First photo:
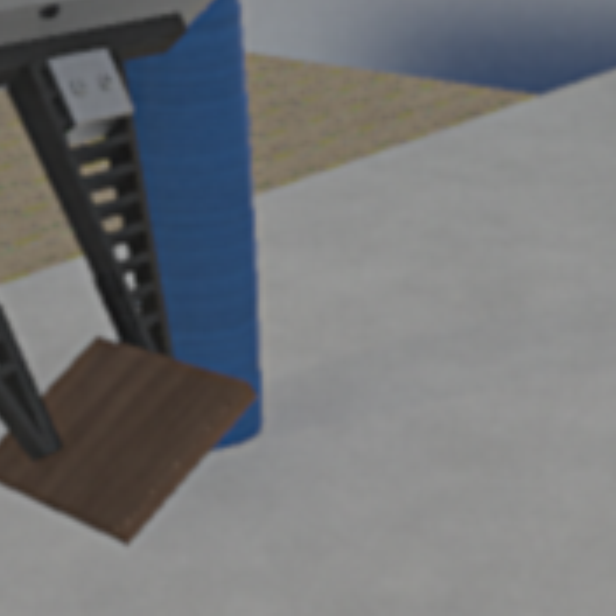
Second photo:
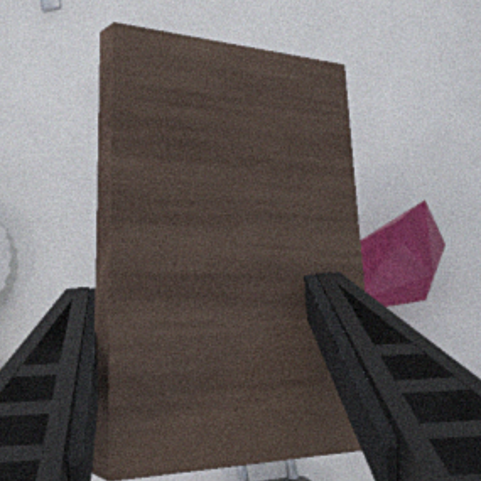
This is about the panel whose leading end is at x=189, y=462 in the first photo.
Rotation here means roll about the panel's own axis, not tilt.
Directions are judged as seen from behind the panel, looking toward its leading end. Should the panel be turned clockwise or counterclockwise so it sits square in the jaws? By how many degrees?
30° counterclockwise
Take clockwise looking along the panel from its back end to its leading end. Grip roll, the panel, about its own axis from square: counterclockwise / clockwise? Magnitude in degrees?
30° clockwise
